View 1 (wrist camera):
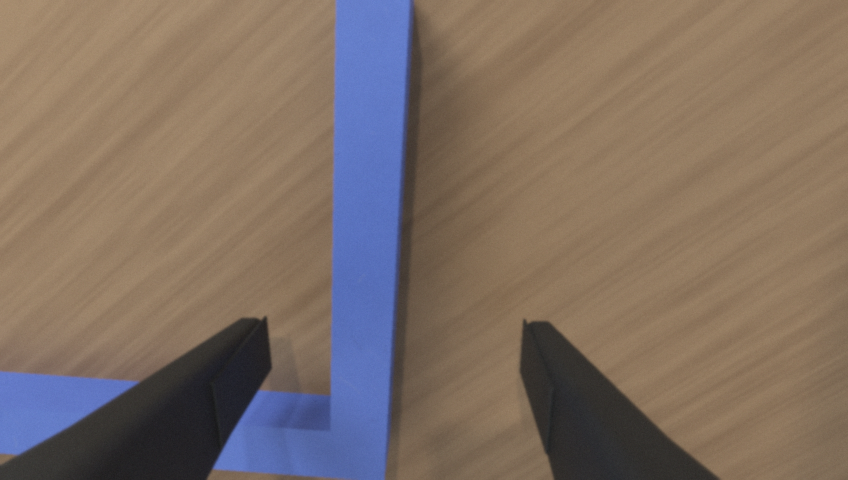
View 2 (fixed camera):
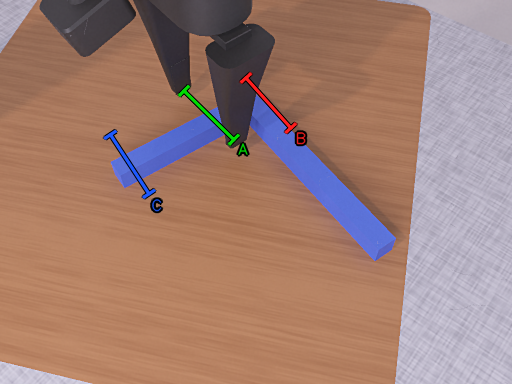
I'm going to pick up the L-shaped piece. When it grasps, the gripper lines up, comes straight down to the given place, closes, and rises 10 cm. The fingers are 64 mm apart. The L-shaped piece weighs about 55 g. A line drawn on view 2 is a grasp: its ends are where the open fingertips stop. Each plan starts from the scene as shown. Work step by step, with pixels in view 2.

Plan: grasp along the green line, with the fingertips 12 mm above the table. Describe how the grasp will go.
Open fingertips: [184, 90] and [233, 139]
Way in: clear.
The fingers overlap it by 4 mm from their tips.
Width at the pads: 15 mm
Once gripped, the pads press on it head-on.
Weight: about 55 g
Center of mass: [257, 157], 45 mm horizontally from the middle of where it's gripped
The pads can hold that.
Answer: It's held firmly, and lifts cleanly.

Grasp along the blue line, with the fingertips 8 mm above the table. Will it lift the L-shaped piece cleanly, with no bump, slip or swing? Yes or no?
Open fingertips: [110, 134] and [149, 193]
Way in: clear.
The fingers overlap it by 7 mm from their tips.
Width at the pads: 14 mm
Once gripped, the pads press on it head-on.
Weight: about 55 g
Center of mass: [257, 157], 90 mm horizontally from the middle of where it's gripped
The pads can hold that.
Answer: Yes
